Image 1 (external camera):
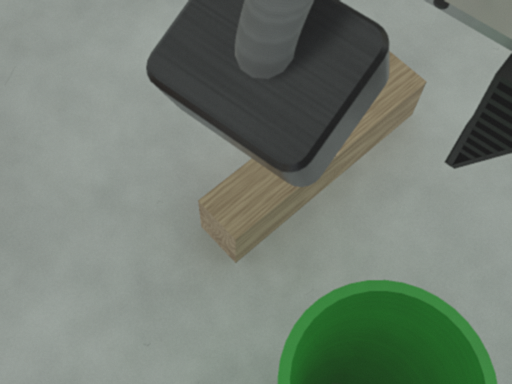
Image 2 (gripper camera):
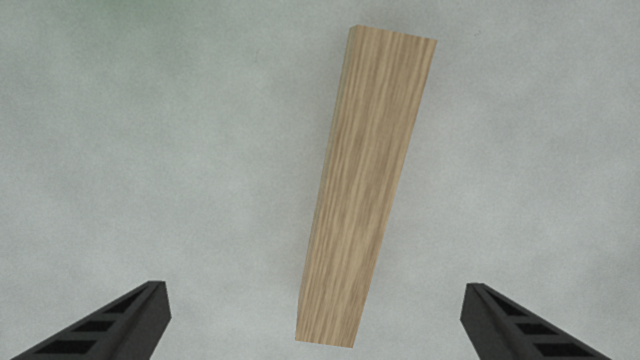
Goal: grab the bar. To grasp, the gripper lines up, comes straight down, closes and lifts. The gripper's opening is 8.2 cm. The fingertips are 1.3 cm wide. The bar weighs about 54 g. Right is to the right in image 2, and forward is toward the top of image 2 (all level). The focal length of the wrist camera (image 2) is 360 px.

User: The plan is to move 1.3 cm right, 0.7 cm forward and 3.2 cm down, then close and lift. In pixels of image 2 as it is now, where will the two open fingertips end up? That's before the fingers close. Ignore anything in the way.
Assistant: (238, 222) and (468, 224)

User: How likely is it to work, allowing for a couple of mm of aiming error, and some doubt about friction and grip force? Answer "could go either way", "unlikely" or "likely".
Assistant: unlikely

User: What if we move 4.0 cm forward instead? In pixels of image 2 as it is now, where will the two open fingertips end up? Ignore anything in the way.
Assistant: (143, 161) and (486, 164)

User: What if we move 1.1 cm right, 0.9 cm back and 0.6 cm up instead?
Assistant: (204, 342) and (505, 343)
